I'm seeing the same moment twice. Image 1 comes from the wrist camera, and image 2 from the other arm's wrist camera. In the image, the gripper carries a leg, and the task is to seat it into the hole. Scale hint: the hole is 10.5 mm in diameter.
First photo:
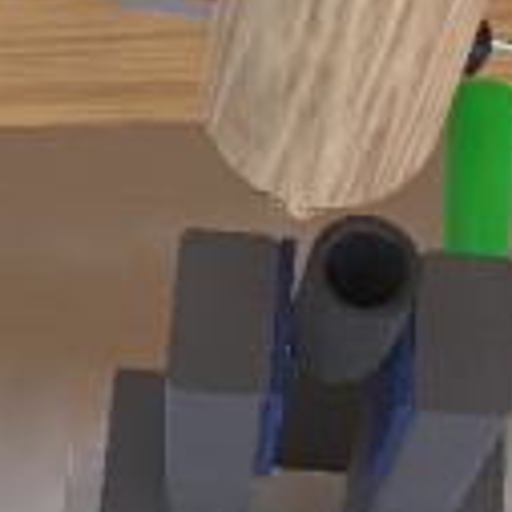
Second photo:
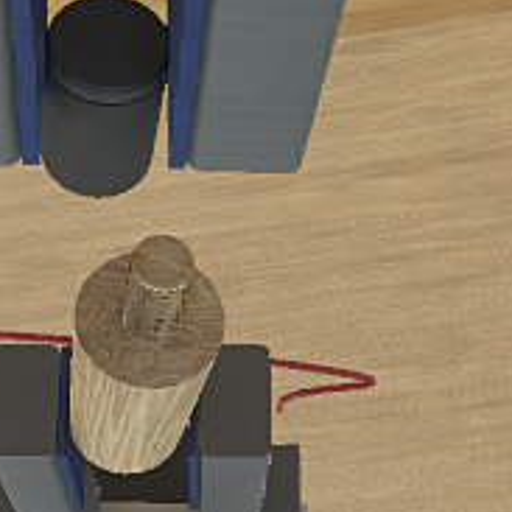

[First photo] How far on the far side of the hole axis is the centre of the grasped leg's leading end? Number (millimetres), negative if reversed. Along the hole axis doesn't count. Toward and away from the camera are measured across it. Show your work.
The first photo: tip at (298, 178), hole at (365, 267)
The second photo: tip at (163, 261), hole at (96, 151)
Let g be the gap along the axis, d the offset away from the first photo's camera, and s the offset to the right in the first photo
s ≈ -10.9 mm
In the first photo it looks 6.3 mm out along the axis: 0.4 g + 0.91 d + 0.05 s = 6.3
In the second photo it looks 15.4 mm out along the axis: 0.54 g - 0.8 d + 0.26 s = 15.4
Solving: g = 27.2 mm, d = -4.4 mm
So: -4.4
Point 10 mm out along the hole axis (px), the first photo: (378, 236)
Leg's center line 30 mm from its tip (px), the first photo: (335, 48)
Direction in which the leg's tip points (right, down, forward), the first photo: [-0.11, 0.43, 0.89]
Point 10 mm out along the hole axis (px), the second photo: (92, 189)
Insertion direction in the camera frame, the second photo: [0.04, -0.46, -0.89]
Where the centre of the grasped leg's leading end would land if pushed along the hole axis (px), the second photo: (184, 166)
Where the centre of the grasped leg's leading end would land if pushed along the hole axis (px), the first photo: (273, 270)
